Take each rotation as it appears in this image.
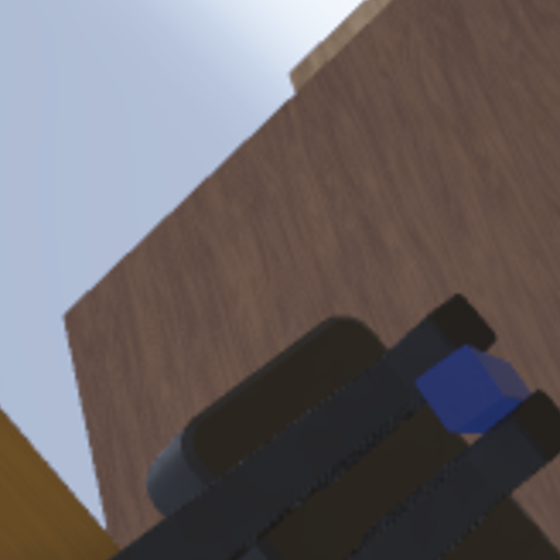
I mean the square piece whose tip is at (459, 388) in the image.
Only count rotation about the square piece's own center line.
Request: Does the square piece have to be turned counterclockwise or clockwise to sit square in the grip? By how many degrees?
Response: 4.5° counterclockwise
